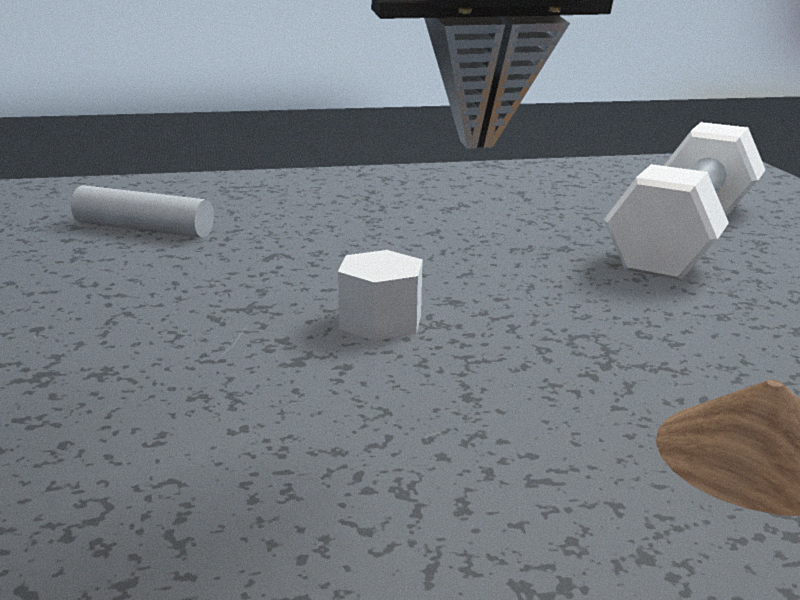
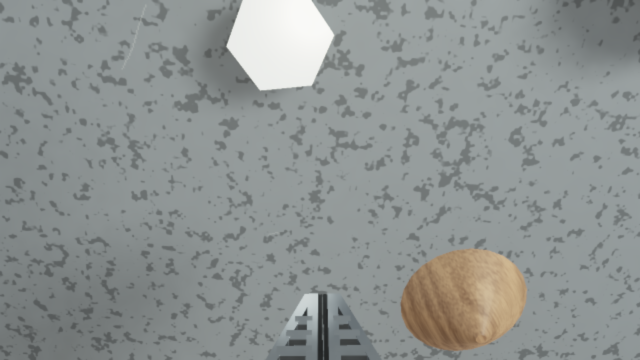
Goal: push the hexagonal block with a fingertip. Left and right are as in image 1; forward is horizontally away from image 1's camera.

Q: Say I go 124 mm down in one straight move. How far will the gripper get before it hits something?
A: About 106 mm
